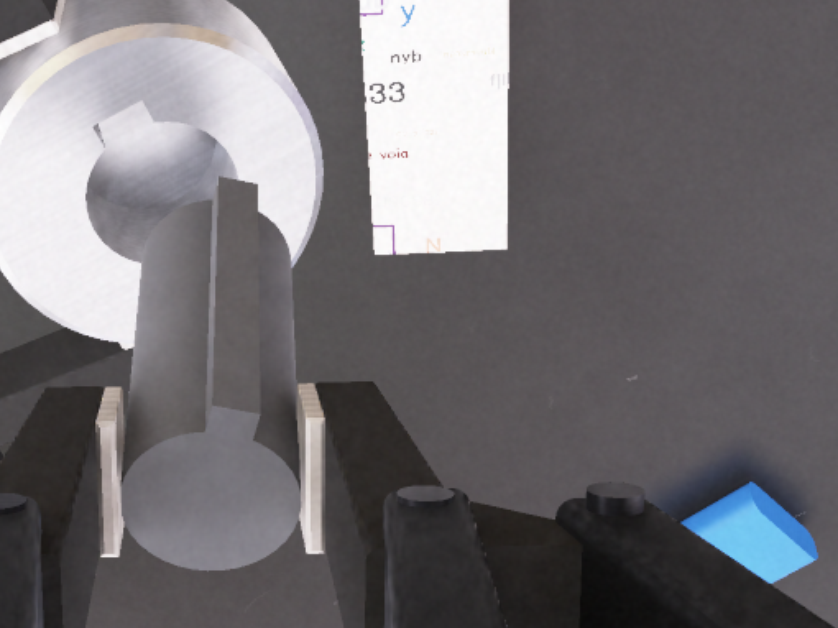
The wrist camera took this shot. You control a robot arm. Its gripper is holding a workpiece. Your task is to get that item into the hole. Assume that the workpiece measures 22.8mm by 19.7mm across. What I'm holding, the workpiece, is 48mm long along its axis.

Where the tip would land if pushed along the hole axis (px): (186, 185)
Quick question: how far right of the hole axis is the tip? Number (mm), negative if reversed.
4
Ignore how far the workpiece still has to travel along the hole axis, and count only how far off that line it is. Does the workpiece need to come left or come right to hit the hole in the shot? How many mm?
Left, 4 mm
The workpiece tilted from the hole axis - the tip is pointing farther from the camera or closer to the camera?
Closer
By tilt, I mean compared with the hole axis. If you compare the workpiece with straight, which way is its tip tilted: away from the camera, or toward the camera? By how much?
Toward the camera, 2 degrees
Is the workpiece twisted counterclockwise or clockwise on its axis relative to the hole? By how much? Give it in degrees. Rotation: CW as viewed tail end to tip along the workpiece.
38 degrees clockwise
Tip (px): (216, 265)
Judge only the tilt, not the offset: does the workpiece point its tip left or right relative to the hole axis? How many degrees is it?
12 degrees right
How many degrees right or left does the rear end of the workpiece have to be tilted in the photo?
12° right.
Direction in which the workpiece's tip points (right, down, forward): [0.02, -0.61, 0.80]
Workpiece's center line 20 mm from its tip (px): (214, 352)
